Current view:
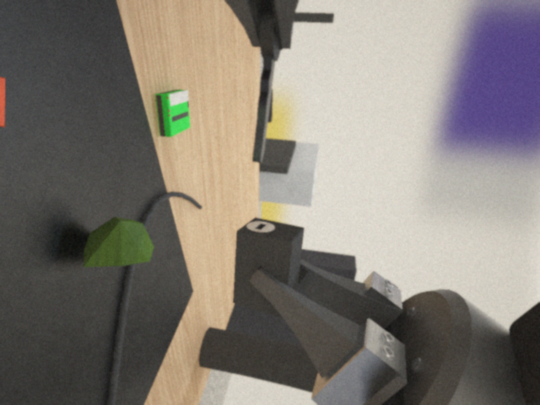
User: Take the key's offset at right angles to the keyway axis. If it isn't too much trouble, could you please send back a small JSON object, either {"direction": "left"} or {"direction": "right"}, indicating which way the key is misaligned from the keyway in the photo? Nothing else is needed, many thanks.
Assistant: {"direction": "left"}
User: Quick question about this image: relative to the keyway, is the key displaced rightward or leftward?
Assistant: It's displaced leftward.
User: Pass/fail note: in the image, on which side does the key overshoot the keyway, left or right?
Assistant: Left
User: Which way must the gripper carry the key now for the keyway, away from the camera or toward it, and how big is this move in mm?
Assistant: Away from the camera, 36.3 mm.
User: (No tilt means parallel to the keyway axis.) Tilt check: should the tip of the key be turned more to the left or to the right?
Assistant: right
